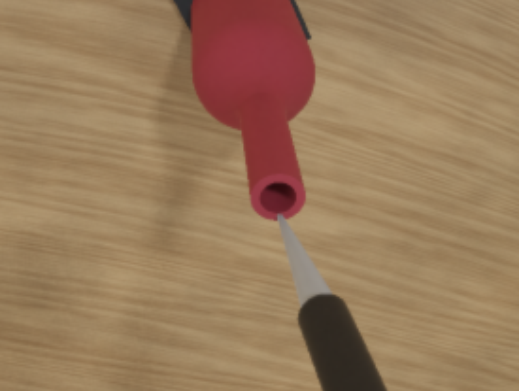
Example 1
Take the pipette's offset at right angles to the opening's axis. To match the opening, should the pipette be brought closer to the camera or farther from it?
Closer

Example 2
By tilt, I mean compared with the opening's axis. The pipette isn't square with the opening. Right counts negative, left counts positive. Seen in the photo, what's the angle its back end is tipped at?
-6°

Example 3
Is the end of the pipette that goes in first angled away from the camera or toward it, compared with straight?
away
